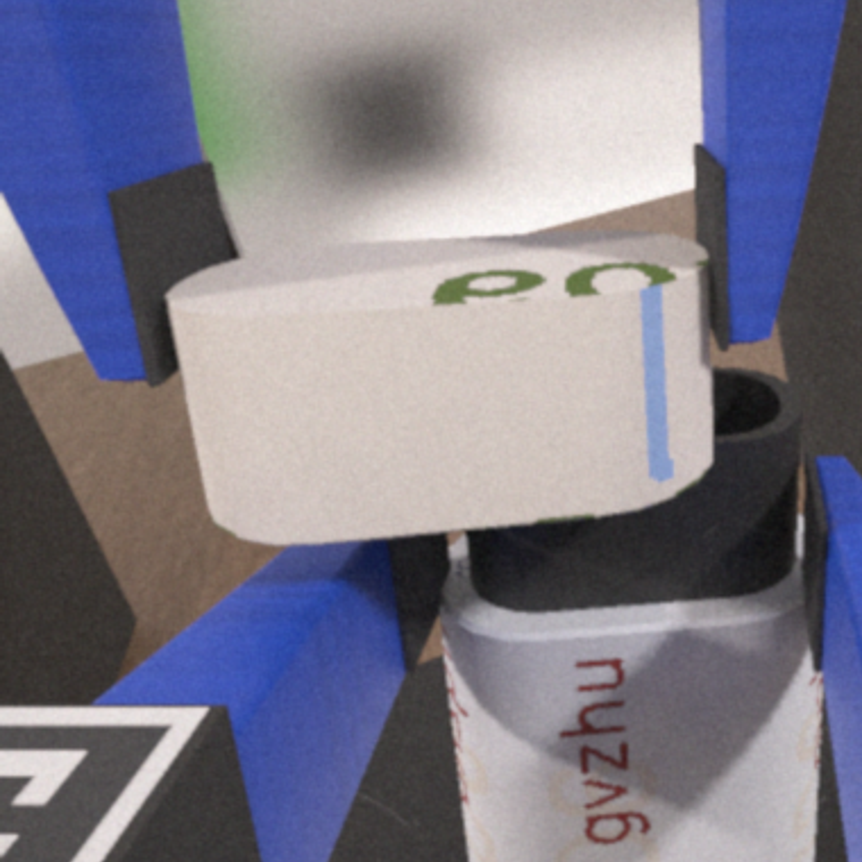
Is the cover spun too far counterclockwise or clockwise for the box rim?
Counterclockwise

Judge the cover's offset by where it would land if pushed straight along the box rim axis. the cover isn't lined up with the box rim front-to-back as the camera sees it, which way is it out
forward, toward the camera

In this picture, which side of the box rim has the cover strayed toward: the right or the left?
It has strayed toward the left.

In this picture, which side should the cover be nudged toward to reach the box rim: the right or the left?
It should be nudged toward the right.

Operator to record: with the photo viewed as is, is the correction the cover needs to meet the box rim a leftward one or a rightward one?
Rightward

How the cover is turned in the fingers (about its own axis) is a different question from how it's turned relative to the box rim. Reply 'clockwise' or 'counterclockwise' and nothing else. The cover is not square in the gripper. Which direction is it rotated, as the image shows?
counterclockwise

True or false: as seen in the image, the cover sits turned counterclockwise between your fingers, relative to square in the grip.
True

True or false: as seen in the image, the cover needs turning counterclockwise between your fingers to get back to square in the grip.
False

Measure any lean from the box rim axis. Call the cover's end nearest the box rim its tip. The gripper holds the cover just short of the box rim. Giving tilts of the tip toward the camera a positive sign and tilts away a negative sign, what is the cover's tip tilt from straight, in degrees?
+3°

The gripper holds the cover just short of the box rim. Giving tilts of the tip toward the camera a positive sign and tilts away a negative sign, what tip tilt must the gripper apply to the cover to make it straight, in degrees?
-3°
